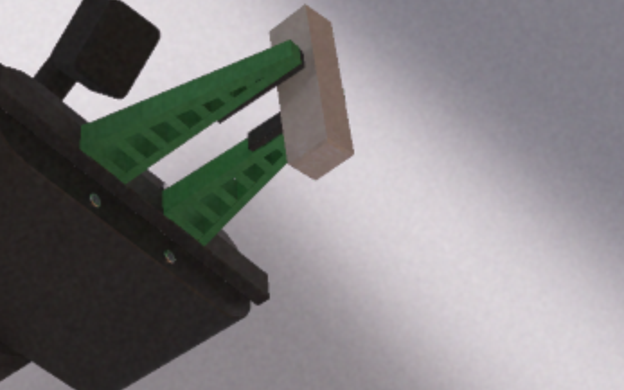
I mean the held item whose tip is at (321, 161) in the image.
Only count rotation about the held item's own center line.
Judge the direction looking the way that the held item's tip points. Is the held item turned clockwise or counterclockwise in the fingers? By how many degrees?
5° clockwise
